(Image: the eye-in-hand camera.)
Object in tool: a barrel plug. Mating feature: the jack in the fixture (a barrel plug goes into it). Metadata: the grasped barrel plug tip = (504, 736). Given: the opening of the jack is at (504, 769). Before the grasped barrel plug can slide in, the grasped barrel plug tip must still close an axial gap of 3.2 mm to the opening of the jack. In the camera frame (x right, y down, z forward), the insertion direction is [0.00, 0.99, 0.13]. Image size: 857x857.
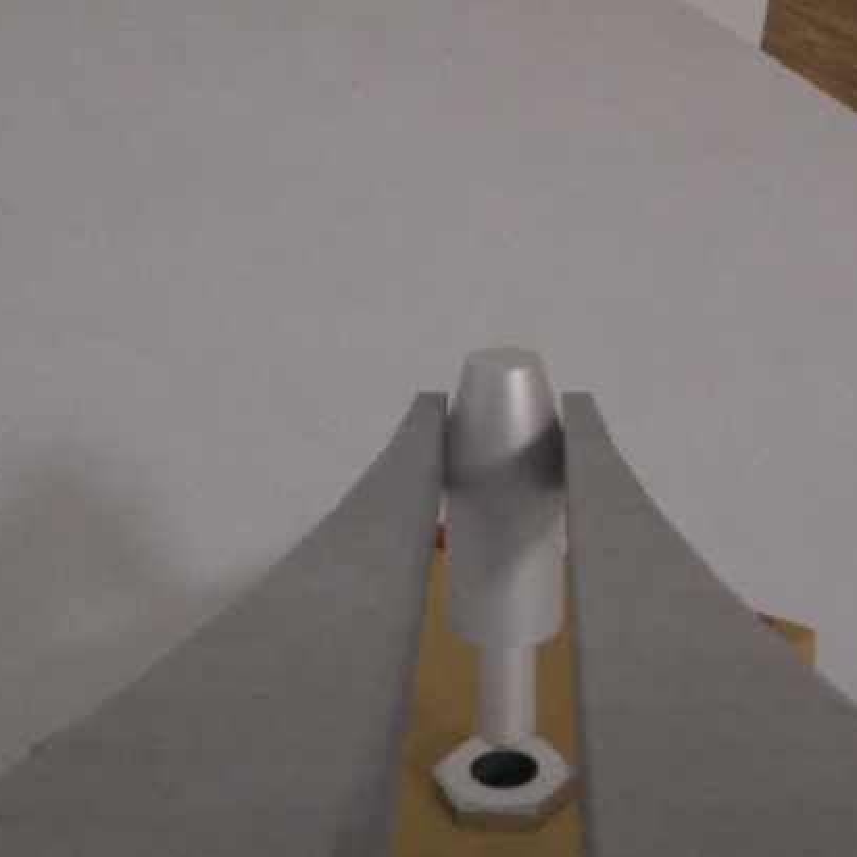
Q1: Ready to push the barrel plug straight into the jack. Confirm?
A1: Yes. It's lined up and straight, so push it straight in.
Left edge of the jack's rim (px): (469, 769)
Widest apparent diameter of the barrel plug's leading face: 43 px
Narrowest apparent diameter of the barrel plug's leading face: 24 px
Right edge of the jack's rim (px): (538, 768)
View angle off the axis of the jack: 58 degrees
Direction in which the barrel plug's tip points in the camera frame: [0.00, 0.99, 0.13]
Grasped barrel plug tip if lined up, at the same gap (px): (504, 735)
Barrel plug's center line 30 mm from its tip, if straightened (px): (503, 411)
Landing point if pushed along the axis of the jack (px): (504, 770)
